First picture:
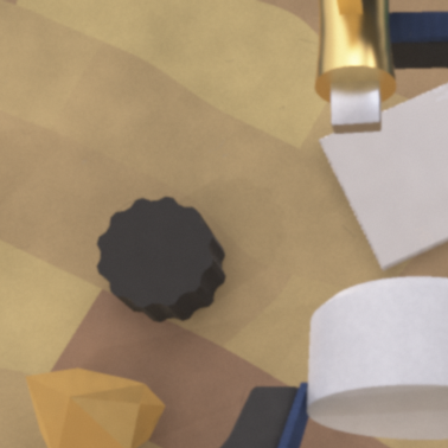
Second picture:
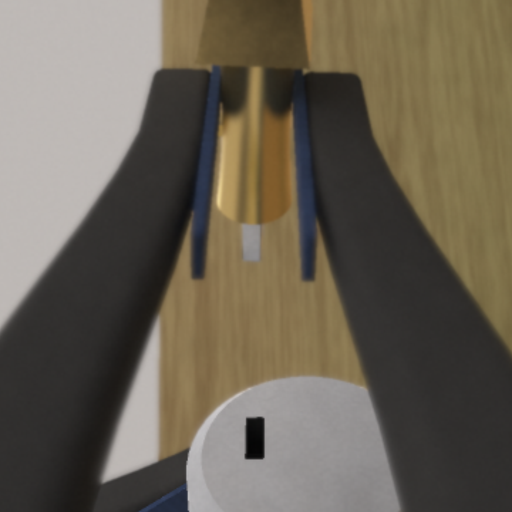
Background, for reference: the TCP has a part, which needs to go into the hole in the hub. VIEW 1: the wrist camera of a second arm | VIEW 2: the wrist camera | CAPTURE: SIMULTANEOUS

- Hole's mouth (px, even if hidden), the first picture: [403, 296]
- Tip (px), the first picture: [356, 128]
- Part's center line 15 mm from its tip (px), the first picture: [354, 49]
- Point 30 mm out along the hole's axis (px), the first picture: [405, 121]
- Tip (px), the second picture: [253, 246]
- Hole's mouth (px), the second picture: [254, 437]
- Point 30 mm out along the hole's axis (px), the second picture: [250, 274]
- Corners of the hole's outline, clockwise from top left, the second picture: [245, 417], [264, 416], [264, 459], [244, 459]
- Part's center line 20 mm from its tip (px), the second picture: [256, 118]
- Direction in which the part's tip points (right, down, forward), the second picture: [-0.03, 0.91, 0.42]
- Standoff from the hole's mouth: 28.8 mm
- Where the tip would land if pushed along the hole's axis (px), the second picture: [256, 398]
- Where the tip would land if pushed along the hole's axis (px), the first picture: [351, 296]
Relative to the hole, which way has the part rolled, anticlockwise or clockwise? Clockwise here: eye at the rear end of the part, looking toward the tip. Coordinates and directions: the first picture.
Clockwise
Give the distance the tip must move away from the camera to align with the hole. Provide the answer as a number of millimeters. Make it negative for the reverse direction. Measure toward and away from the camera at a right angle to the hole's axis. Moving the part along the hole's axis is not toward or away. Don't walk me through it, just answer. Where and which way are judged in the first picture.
-0.7
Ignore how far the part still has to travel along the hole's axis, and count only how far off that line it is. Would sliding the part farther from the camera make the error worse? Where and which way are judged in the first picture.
Yes
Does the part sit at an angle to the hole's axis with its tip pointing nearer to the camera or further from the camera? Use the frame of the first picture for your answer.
Nearer
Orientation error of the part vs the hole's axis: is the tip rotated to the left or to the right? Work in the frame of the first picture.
Right
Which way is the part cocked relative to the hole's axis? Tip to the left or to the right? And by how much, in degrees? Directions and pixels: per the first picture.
2.8 degrees right
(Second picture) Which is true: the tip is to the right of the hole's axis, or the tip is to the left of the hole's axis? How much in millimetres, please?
0.5 mm right
